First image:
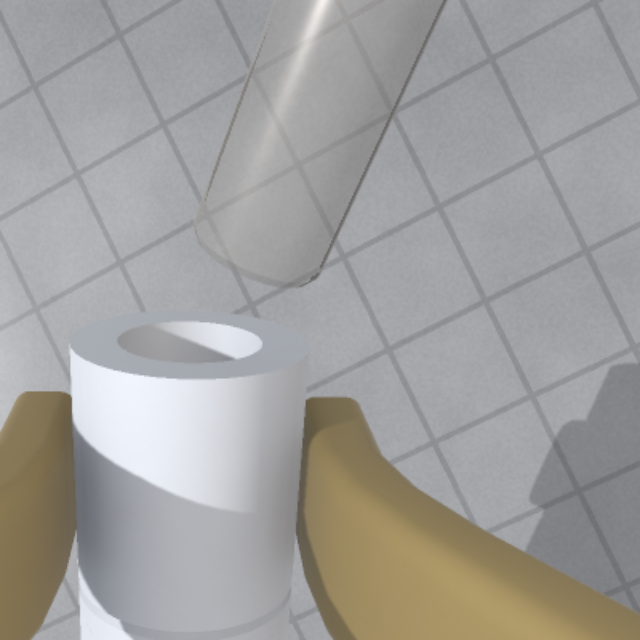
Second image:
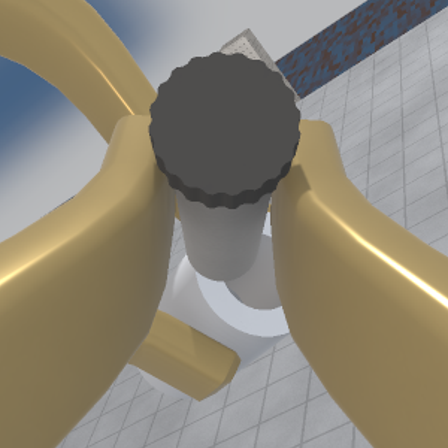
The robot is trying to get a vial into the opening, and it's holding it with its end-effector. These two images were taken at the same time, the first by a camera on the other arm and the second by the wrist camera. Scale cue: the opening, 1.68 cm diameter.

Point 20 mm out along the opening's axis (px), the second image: [299, 232]
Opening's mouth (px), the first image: [189, 340]
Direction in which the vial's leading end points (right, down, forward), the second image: [-0.04, 0.26, 0.96]
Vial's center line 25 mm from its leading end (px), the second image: [222, 214]
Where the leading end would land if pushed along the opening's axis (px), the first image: [248, 370]
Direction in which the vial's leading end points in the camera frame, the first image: [-0.34, 0.75, 0.57]
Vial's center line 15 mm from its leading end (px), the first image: [315, 107]
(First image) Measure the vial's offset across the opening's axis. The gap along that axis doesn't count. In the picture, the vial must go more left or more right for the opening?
More left
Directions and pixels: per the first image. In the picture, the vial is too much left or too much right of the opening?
Too much right
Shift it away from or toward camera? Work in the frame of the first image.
Away
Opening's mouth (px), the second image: [259, 270]
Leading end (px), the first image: [254, 255]
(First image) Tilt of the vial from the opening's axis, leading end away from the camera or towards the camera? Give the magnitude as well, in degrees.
12° away
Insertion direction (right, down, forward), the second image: [-0.36, 0.43, 0.83]
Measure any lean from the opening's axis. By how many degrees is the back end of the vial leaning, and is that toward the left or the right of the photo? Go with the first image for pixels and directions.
19°, toward the right.
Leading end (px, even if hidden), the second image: [222, 246]
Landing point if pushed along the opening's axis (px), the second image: [202, 269]
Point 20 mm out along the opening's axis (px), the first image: [193, 158]
